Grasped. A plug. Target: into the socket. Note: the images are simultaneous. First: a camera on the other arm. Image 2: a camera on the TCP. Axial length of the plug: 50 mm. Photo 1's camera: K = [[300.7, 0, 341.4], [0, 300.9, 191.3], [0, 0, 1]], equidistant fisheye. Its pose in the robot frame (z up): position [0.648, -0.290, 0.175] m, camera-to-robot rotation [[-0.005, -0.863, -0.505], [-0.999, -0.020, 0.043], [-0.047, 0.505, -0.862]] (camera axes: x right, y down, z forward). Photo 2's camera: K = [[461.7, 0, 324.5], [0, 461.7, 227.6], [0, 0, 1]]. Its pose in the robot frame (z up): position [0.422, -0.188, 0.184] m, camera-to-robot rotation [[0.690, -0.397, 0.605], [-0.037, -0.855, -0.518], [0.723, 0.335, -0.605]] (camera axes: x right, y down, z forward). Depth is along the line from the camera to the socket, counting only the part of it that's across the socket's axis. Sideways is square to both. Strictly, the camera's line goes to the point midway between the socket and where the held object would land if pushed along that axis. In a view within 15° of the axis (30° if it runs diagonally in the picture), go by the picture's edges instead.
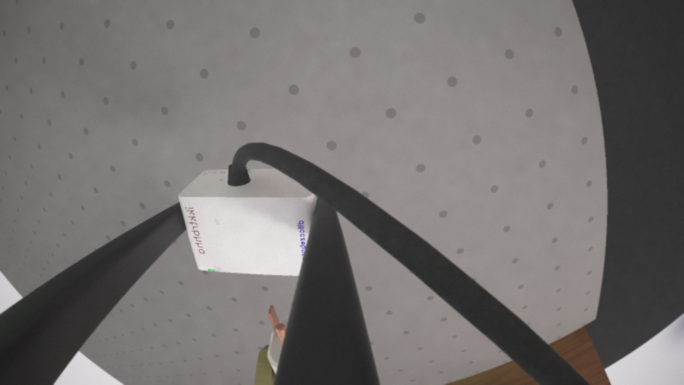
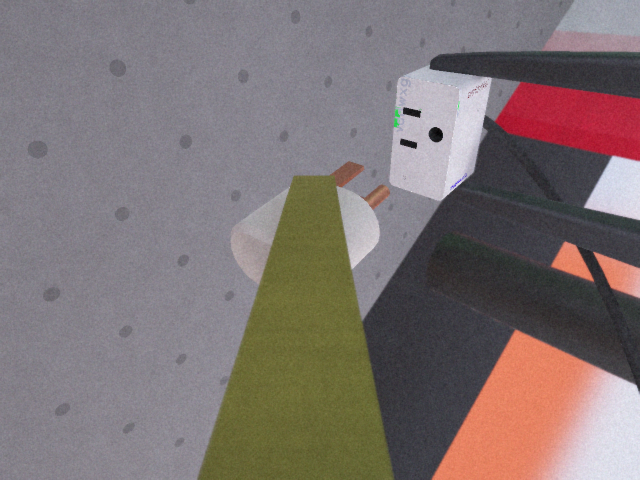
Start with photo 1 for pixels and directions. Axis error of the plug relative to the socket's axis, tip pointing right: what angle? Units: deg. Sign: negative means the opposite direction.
-6
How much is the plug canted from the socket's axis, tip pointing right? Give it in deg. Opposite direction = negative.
-6
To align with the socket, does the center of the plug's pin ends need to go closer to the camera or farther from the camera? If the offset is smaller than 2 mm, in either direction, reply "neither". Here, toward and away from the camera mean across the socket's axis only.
Farther
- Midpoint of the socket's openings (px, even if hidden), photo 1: [251, 253]
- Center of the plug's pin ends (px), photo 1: [281, 316]
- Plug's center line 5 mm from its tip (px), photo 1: [283, 323]
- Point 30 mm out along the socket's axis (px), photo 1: [262, 305]
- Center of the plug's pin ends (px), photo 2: [369, 185]
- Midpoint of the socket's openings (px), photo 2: [421, 131]
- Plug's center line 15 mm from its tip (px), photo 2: [344, 206]
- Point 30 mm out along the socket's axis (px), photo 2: [380, 156]
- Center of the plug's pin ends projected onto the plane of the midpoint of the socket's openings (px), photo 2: [420, 151]
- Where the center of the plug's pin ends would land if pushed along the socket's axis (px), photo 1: [270, 254]
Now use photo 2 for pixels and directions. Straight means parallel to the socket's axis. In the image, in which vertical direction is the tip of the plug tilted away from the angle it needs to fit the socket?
Up
